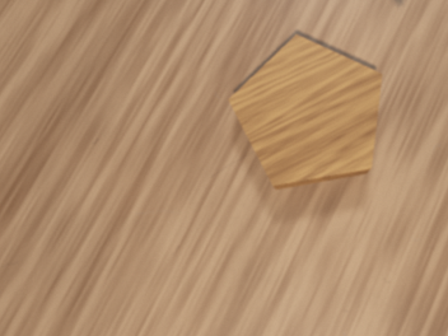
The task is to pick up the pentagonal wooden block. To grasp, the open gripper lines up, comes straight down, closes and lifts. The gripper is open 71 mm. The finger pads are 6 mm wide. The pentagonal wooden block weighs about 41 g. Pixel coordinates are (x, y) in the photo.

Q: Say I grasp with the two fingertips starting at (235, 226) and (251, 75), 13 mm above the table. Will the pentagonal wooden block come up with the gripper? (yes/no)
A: no
